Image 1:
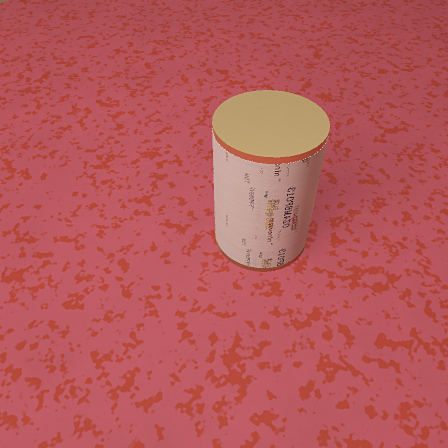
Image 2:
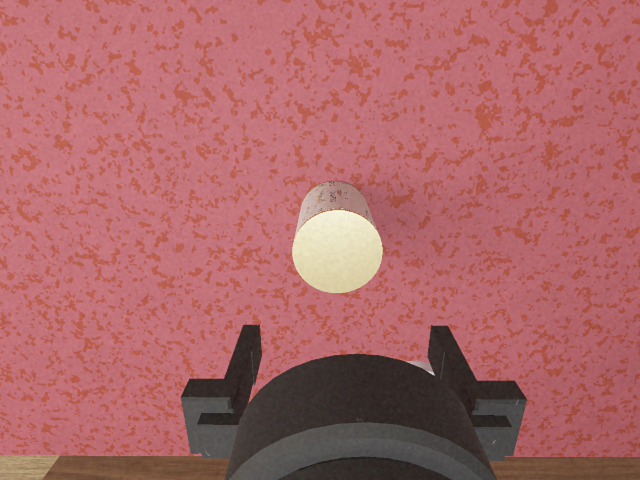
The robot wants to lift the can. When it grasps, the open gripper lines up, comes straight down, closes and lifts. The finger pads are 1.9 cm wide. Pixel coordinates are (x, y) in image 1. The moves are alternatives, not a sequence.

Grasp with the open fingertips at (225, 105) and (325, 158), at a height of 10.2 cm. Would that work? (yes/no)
yes

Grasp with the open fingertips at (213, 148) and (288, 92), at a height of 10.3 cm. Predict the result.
It's held firmly, and lifts cleanly.

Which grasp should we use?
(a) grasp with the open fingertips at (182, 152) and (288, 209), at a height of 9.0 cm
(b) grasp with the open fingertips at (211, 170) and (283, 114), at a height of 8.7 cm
(b)

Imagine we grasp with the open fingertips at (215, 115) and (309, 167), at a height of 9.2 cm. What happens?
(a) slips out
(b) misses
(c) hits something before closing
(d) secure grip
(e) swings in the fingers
c

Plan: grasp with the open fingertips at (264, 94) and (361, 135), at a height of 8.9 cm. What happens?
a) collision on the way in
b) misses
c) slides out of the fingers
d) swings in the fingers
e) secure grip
b

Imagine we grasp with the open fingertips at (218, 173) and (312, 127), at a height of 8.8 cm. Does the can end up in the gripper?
Yes.

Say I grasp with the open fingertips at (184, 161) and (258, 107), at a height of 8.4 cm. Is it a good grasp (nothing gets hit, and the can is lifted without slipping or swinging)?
No.

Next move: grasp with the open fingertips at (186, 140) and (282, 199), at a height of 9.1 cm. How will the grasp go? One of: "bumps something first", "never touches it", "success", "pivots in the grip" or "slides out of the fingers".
slides out of the fingers

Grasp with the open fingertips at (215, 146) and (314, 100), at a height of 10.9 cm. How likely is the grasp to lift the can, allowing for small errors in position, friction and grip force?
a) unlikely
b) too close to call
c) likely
b

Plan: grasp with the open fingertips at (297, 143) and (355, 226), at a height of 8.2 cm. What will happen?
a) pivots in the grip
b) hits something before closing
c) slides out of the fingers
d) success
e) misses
b
